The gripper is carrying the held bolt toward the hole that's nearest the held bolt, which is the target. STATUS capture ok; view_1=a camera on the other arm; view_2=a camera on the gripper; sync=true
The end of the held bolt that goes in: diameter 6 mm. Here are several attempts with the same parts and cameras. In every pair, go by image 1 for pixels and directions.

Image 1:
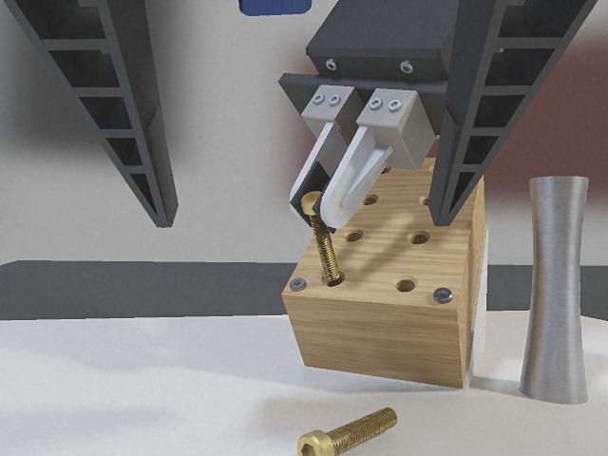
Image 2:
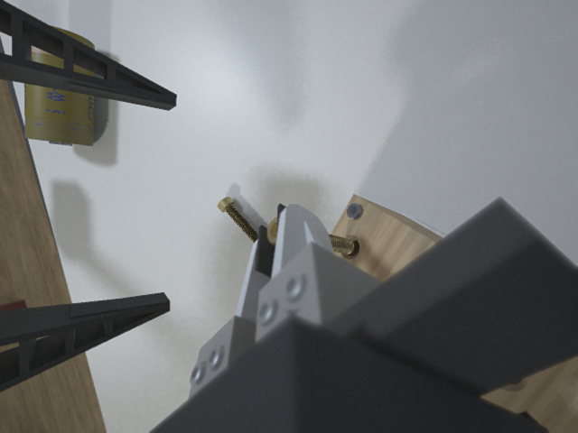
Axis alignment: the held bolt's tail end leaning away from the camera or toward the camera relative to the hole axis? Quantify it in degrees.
0.0 degrees
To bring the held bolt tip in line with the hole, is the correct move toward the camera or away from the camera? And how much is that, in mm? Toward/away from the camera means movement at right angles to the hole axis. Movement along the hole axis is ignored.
0.0 mm
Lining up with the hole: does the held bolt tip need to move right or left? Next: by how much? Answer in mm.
0.0 mm
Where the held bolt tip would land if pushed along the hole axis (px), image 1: (333, 278)

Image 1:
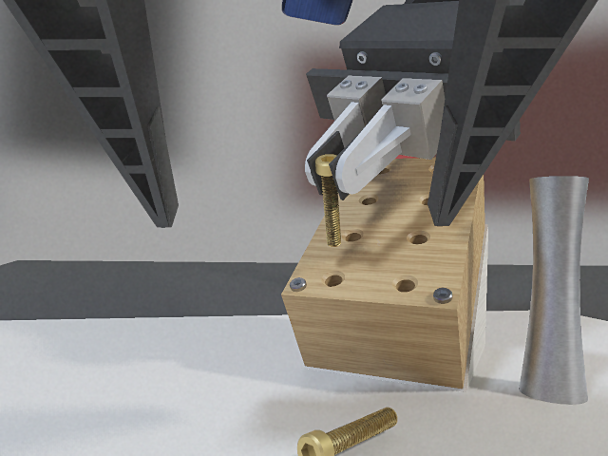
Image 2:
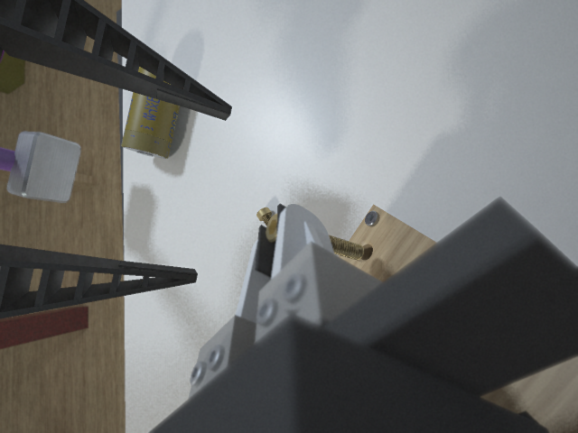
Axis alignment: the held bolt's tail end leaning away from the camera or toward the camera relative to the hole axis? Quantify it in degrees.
0.1 degrees away
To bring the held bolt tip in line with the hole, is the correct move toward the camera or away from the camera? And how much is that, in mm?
8.4 mm toward
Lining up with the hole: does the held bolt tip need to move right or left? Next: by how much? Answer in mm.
3.7 mm left
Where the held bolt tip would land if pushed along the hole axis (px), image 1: (338, 263)

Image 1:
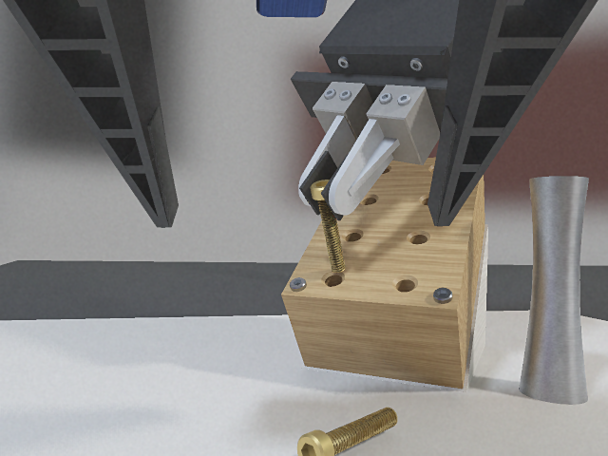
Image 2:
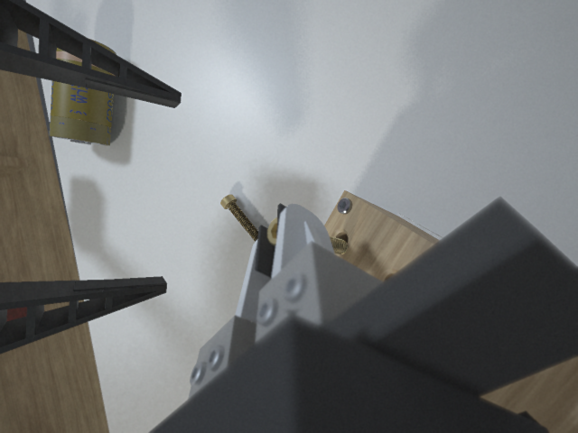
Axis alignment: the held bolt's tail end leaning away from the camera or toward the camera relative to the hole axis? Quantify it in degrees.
8.3 degrees away
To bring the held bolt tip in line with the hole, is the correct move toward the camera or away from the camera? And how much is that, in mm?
3.2 mm toward
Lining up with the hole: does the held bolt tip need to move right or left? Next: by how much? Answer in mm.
3.0 mm left
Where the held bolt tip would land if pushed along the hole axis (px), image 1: (339, 271)

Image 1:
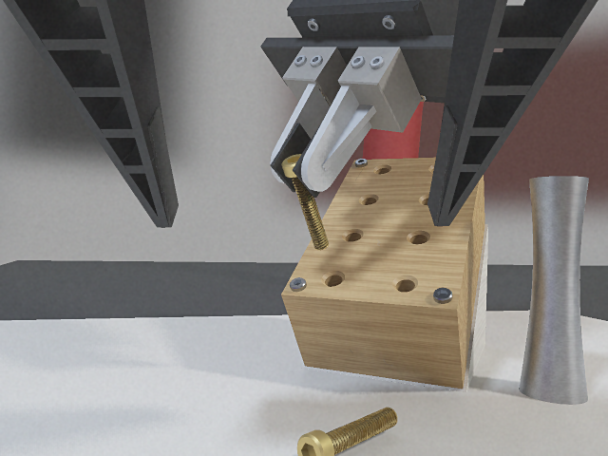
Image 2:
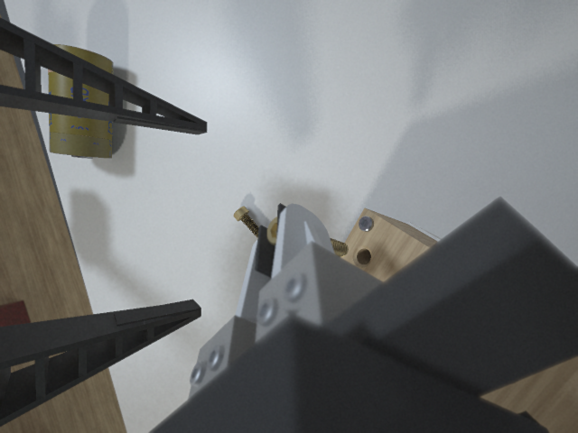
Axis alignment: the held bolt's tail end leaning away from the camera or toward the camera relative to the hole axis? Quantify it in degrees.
3.6 degrees away
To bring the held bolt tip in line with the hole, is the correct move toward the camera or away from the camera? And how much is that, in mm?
1.1 mm toward
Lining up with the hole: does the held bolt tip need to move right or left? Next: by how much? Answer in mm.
1.2 mm right
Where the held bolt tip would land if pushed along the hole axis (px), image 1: (329, 277)
